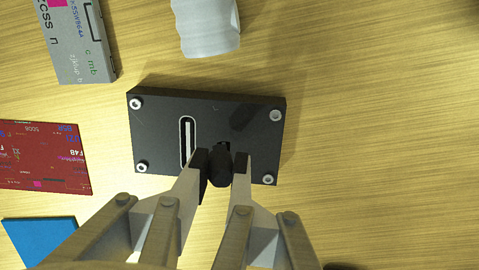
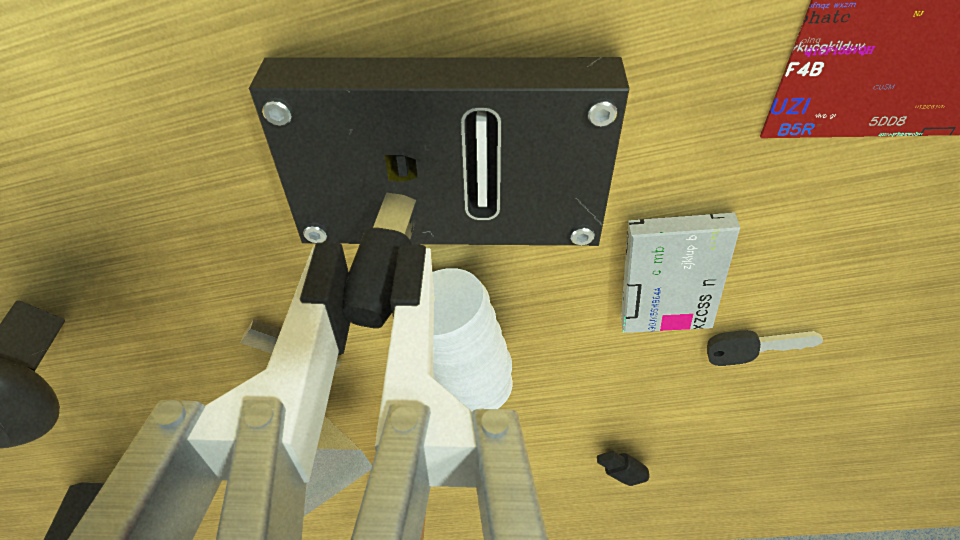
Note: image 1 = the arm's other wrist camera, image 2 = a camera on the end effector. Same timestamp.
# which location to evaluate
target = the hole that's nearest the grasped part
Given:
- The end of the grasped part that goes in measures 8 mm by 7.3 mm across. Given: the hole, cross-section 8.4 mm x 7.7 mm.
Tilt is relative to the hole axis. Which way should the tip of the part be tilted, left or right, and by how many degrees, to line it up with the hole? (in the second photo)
Left, 8 degrees
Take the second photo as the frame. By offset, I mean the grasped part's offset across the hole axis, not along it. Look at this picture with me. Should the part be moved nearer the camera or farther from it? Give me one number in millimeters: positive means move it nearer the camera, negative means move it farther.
+3 mm
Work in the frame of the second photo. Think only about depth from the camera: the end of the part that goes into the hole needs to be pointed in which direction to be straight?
Away from the camera
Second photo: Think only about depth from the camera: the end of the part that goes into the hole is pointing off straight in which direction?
Toward the camera
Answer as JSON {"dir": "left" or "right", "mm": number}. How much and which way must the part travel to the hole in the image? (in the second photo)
{"dir": "left", "mm": 2}
